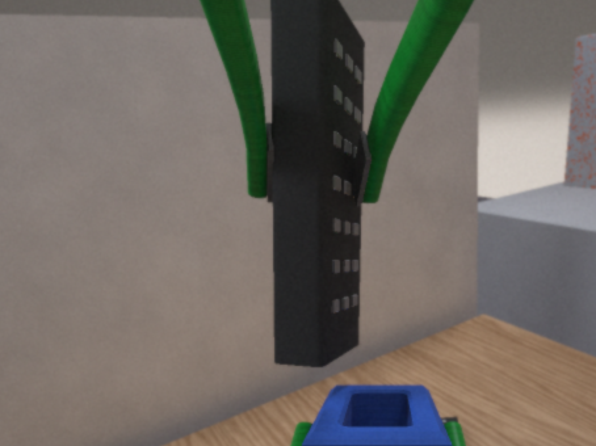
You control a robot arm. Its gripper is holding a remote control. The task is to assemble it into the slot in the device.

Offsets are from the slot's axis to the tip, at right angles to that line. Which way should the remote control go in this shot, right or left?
It should go right.

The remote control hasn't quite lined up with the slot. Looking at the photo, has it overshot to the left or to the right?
It has overshot to the left.

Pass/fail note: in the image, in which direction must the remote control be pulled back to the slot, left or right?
Right

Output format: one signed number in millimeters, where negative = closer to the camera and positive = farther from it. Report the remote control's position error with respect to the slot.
21.9

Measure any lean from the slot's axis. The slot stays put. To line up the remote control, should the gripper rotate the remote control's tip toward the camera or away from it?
Rotate the tip 4° toward the camera.

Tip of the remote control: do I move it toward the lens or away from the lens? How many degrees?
Toward the lens, 4°

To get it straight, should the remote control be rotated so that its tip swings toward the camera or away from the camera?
Toward the camera
